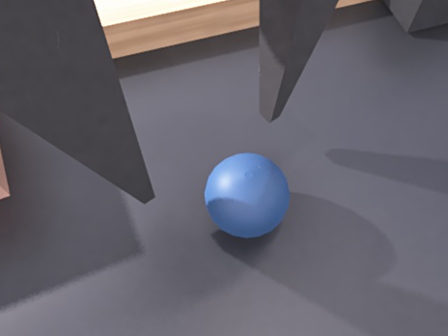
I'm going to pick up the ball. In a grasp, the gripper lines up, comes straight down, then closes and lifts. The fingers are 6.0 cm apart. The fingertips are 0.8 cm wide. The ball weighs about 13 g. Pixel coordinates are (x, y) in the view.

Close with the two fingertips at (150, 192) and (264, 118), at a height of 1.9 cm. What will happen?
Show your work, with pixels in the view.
Way in: clear.
Between the pads: nothing. They close 0.3 cm to the side of it.
Answer: The fingers miss it, and close on air.
